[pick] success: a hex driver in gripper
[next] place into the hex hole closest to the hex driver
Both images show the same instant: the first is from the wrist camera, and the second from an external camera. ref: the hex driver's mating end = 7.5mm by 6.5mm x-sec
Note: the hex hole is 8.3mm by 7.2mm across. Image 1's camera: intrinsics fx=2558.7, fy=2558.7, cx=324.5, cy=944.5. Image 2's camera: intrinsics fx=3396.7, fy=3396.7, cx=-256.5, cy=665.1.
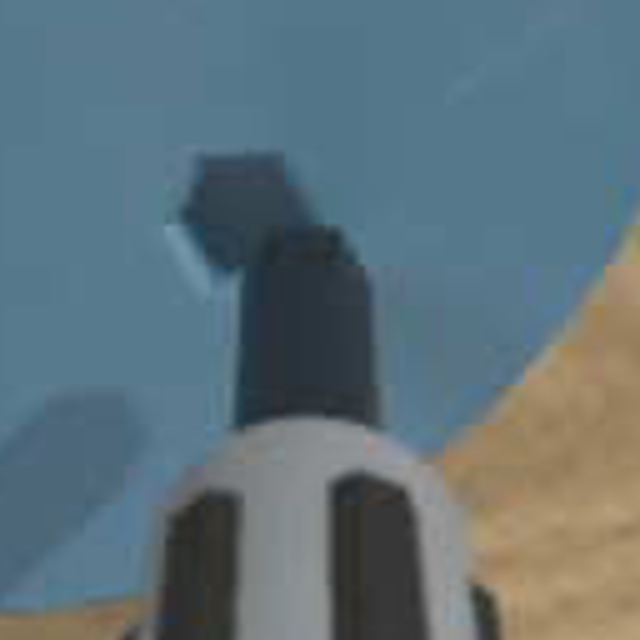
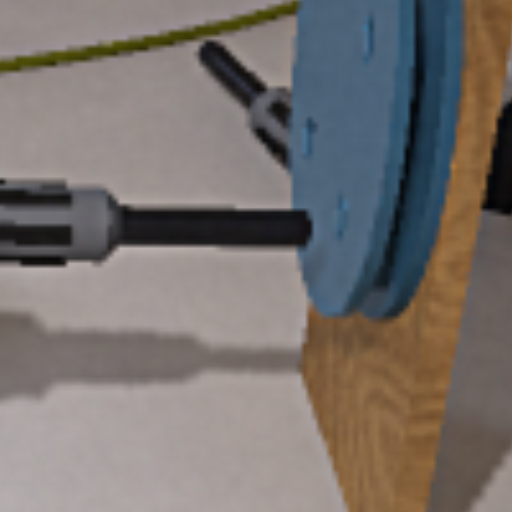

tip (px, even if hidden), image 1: (306, 280)
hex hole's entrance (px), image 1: (243, 228)
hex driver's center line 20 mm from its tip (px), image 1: (307, 406)
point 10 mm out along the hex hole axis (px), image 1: (233, 282)
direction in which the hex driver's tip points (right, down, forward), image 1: [-0.01, -0.54, 0.84]
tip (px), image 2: (307, 229)
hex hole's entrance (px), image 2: (340, 217)
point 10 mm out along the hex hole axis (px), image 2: (289, 216)
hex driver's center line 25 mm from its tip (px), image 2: (180, 226)
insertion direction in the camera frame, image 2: [1.00, 0.03, 0.05]
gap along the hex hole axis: 6.9 mm
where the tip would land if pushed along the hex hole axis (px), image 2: (342, 231)
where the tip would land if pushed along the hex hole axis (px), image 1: (310, 243)

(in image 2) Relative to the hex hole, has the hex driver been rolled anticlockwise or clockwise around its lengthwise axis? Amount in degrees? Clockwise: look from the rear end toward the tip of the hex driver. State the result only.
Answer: 1 degree clockwise

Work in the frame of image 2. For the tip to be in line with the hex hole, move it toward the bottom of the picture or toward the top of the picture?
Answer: up

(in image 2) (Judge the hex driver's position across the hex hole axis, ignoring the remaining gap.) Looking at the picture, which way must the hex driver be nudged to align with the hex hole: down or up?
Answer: Up

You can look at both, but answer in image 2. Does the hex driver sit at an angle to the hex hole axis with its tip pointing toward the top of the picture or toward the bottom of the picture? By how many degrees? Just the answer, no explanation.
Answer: 1 degree up

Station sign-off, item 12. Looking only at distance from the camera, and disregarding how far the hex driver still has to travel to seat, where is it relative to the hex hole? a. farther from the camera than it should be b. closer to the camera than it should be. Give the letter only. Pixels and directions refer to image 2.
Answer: b

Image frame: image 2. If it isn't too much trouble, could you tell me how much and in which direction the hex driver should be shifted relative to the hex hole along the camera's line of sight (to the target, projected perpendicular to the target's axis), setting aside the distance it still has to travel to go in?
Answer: 3.2 mm away from the camera

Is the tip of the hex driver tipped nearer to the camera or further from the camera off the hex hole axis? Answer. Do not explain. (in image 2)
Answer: further
